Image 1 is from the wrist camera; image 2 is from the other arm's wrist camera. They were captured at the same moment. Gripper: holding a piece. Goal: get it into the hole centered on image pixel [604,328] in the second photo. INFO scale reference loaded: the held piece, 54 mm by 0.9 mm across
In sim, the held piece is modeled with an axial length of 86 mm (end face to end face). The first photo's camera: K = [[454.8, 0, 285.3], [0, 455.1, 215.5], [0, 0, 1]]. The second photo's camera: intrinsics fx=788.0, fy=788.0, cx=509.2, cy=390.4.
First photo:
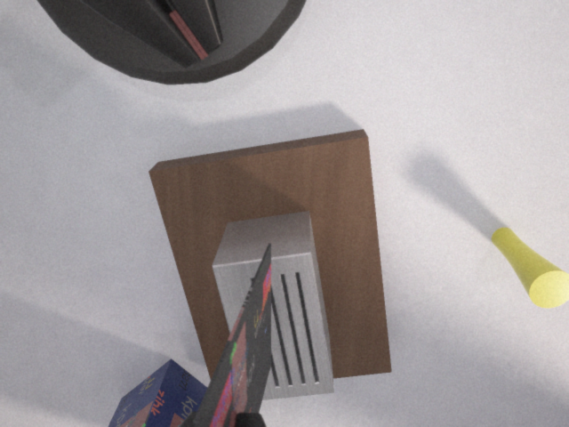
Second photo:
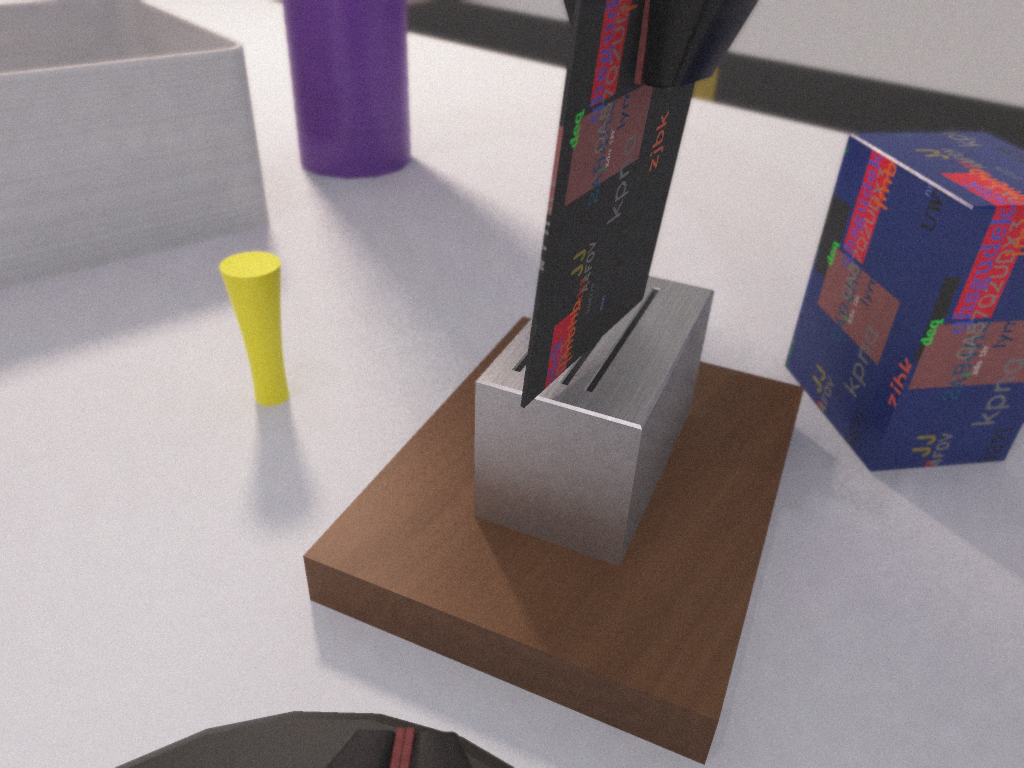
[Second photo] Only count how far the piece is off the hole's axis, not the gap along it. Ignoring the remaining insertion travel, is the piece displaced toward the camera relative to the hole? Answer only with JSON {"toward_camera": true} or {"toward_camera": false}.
{"toward_camera": true}
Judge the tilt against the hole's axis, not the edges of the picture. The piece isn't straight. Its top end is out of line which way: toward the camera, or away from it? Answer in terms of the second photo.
toward
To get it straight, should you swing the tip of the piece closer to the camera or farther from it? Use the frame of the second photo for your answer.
closer
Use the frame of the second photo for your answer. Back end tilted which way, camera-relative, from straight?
Toward the camera.
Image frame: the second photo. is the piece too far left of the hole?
yes
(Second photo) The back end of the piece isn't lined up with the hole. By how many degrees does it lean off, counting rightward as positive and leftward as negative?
+4°
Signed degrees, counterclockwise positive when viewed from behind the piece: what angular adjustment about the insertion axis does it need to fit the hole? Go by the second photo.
+10
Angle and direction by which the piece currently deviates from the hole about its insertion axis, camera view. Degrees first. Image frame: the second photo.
10° clockwise
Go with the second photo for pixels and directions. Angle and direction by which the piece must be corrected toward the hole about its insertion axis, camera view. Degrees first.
10° counterclockwise
